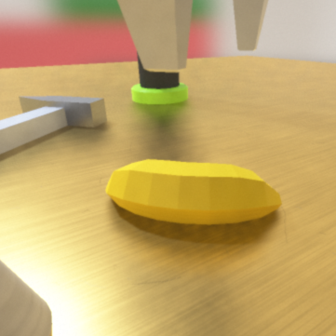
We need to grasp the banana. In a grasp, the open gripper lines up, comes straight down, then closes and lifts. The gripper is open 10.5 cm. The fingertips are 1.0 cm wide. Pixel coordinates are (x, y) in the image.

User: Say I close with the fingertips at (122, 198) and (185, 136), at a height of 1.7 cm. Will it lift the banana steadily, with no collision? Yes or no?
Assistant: No
